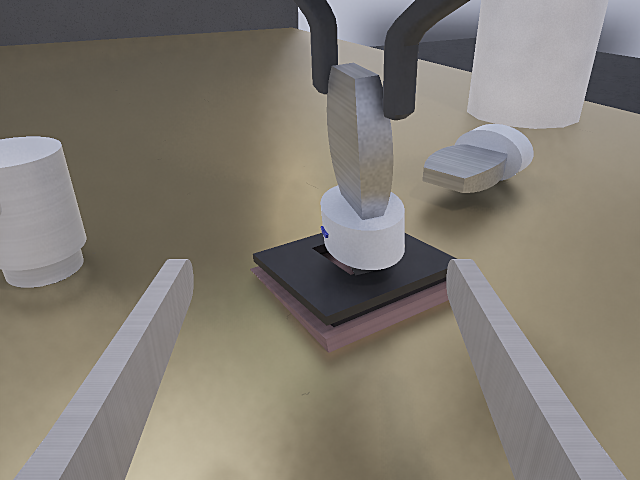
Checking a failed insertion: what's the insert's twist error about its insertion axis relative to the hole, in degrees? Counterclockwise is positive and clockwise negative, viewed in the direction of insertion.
-16°

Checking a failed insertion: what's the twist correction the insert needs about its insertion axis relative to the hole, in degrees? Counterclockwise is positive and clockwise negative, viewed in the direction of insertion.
16°

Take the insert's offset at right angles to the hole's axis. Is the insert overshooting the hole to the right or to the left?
right

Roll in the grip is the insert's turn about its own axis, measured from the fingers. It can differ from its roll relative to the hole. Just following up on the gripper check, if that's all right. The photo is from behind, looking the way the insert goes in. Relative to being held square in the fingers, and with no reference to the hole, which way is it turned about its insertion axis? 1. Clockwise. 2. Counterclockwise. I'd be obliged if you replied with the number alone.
1

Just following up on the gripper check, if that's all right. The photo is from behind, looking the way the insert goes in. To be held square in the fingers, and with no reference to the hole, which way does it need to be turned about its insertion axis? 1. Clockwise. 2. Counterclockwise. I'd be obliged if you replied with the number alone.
2

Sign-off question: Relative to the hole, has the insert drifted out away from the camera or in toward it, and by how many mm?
In toward the camera, 5.8 mm

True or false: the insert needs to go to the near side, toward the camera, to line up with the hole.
False

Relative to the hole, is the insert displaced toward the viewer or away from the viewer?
Toward the viewer

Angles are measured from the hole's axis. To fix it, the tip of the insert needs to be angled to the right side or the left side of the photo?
It needs to be angled to the left side.

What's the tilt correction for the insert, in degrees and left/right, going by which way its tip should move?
2° left

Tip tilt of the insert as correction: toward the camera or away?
As correction, the tip should be tilted 5° toward the camera.

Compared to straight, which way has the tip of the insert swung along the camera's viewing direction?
Away from the camera
